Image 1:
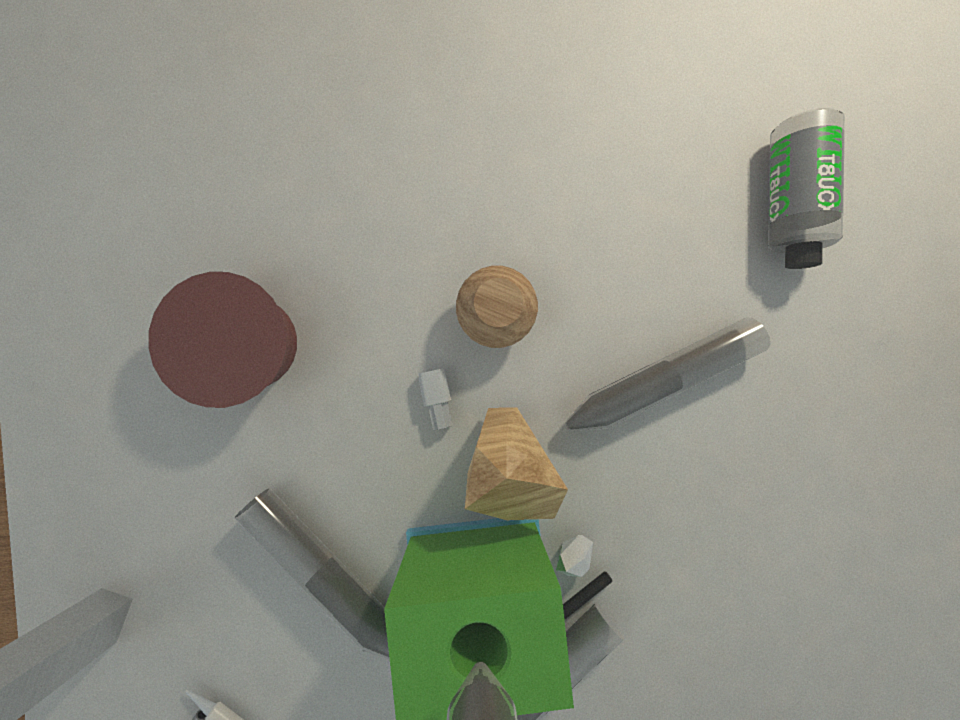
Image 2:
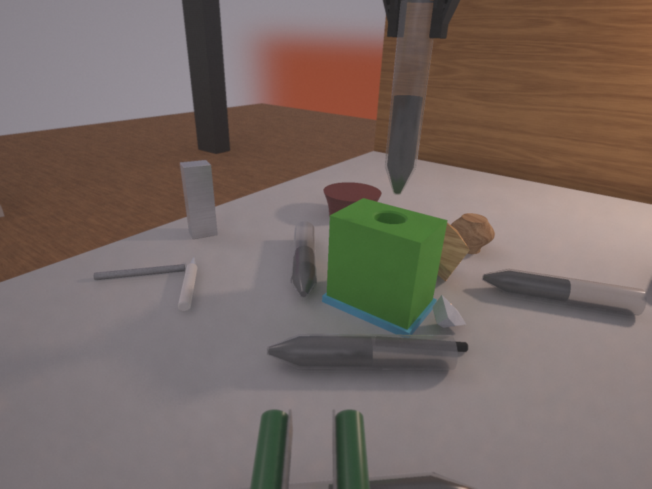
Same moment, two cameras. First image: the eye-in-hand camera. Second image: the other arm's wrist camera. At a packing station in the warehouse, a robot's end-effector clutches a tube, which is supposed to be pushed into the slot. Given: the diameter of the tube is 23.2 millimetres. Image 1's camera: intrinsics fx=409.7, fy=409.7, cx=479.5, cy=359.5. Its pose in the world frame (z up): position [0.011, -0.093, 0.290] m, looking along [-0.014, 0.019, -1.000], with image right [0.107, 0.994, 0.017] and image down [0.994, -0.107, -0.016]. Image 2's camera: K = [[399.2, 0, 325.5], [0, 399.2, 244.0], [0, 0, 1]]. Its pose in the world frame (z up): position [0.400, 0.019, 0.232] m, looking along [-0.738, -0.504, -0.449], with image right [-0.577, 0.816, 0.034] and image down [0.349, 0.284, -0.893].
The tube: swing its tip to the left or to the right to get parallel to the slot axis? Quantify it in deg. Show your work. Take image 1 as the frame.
Tip at (480, 669)
20 mm back along its center line: (481, 714)
If it were straight, that would be at (481, 713)
The difference has a component of 0.2 px to the right
At about 2.98 px/mm, that's 0.2 / 2.98 = 0.1 mm
Its tail end leans asin(0.1 / 20) = 0° that way
Answer: 0 deg
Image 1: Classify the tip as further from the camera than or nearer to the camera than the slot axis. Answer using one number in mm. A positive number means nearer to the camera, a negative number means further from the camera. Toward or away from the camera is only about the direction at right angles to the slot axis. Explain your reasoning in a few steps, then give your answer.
Image 1: tip at (480, 669), slot at (478, 653)
Image 2: tip at (397, 193), slot at (389, 217)
Let g be the gap along the axis, d the offset away from image 1's camera, and s the offset to the right in image 1
s ≈ 0.4 mm
In image 1 it looks 5.0 mm out along the axis: 0.57 g + 0.82 d = 5.0
In image 2 it looks 18.4 mm out along the axis: 0.93 g - 0.33 d - 0.19 s = 18.4
Solving: g = 17.7 mm, d = -6.2 mm
Answer: 6.2
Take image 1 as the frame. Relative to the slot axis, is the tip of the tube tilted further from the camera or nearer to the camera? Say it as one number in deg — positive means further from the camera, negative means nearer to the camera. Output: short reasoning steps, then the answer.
If it were straight, the tube would be seen about 36° from end-on
It's seen about 37° from end-on
Its tail end leans 37 - 36 = 1° further from the camera, so its tip points nearer to the camera
Answer: -1
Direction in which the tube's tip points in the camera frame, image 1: [-0.02, 0.00, 1.00]
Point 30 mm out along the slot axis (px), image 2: (394, 180)
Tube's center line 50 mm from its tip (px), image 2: (404, 127)
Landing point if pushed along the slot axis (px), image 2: (394, 215)
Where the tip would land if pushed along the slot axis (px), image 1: (479, 638)
